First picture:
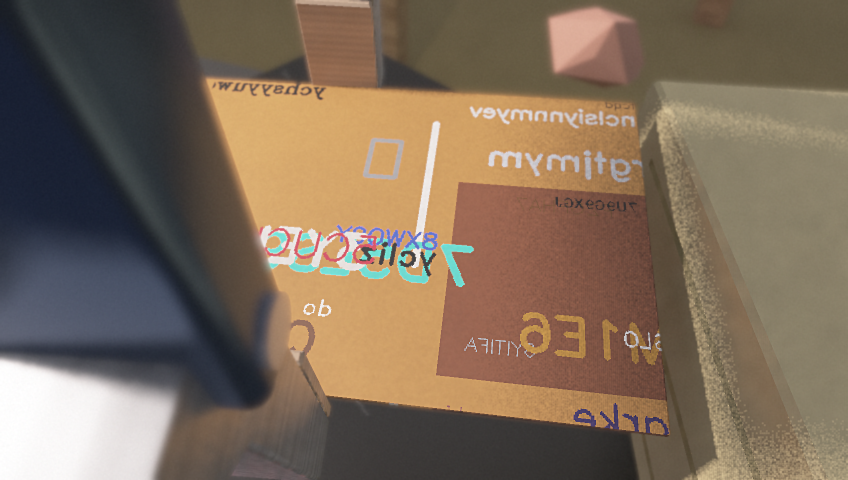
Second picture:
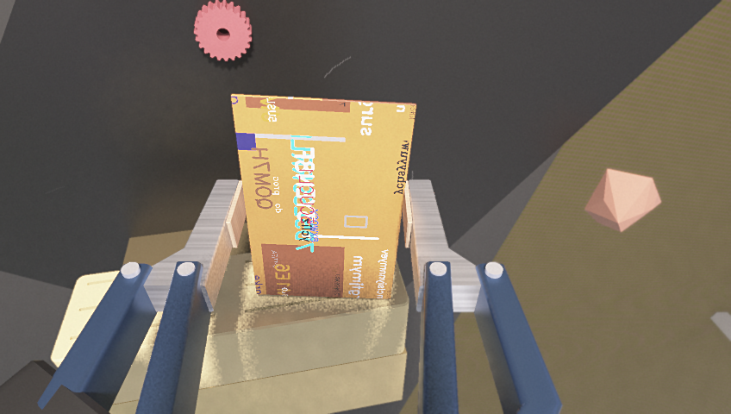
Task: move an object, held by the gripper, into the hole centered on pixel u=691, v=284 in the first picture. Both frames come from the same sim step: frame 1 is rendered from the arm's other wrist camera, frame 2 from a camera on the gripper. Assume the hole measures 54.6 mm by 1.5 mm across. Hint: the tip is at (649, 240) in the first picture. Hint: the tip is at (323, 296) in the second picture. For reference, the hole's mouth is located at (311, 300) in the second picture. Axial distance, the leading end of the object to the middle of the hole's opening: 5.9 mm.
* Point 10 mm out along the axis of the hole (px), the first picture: (620, 279)
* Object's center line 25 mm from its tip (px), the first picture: (473, 226)
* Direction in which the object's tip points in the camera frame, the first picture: [0.99, 0.08, -0.10]
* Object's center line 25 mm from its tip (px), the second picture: (324, 251)
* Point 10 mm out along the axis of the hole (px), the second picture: (310, 285)
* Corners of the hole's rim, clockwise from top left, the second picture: (247, 309), (373, 289), (374, 292), (247, 312)
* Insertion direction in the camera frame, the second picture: [0.00, 0.75, 0.66]
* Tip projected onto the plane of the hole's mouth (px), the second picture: (324, 305)
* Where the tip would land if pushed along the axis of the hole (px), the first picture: (691, 243)

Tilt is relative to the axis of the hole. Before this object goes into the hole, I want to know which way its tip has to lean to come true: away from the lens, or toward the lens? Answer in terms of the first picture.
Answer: Away from the lens

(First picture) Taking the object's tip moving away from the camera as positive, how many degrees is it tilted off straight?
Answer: -5°

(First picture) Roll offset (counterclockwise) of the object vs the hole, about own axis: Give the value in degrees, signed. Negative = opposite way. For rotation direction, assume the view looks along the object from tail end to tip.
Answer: -11

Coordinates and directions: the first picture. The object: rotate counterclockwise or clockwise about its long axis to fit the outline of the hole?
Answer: Counterclockwise

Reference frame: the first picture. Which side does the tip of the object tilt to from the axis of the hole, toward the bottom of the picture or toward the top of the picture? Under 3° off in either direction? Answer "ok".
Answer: ok

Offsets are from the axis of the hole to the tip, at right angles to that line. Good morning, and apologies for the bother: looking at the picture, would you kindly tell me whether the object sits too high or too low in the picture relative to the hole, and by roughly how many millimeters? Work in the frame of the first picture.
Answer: Too high, by 5.8 mm

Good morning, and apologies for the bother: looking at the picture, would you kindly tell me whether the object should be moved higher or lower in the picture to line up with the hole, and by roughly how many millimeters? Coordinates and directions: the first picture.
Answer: Lower, by 5.8 mm

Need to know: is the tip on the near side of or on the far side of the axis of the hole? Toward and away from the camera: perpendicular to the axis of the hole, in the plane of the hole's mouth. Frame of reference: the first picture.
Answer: Far side

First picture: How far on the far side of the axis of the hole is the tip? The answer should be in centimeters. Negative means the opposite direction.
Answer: 0.09

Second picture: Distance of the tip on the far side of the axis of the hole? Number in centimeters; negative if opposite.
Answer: -0.31

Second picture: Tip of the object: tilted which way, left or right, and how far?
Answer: 4° to the left

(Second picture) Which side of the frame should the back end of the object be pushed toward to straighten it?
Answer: Left
